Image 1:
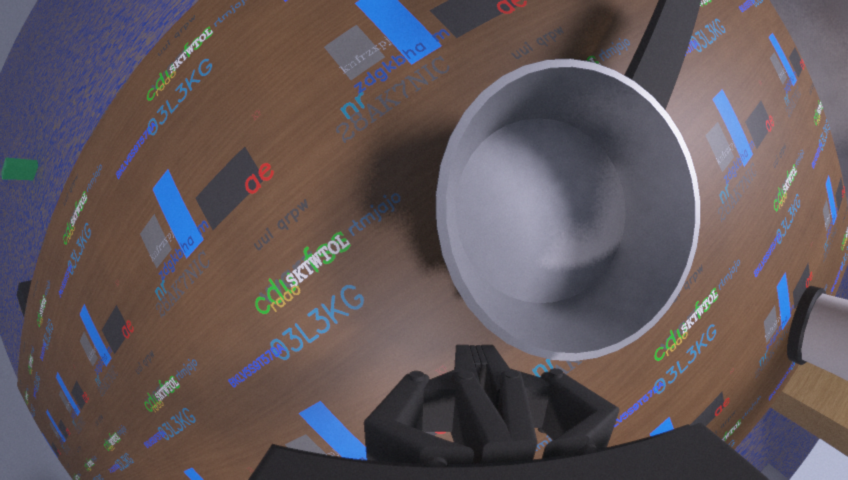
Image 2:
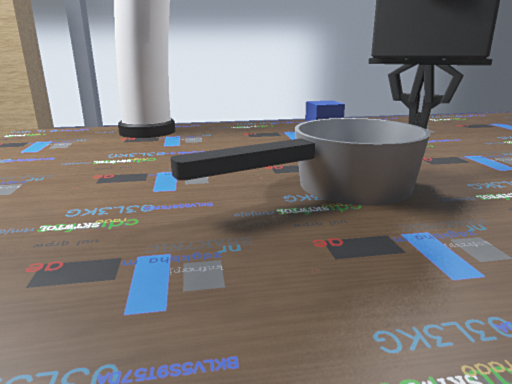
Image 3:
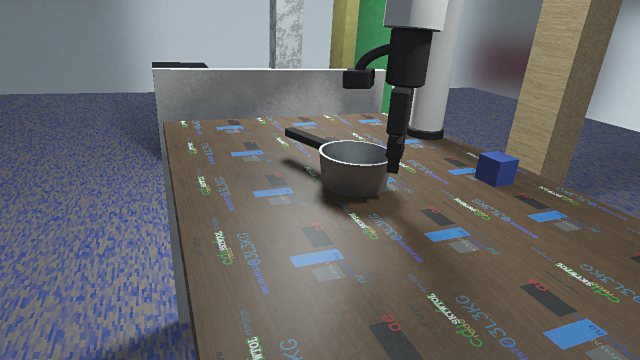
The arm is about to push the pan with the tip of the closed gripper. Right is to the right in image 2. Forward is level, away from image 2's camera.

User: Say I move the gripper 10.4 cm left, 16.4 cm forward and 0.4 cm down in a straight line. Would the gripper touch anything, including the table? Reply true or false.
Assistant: false
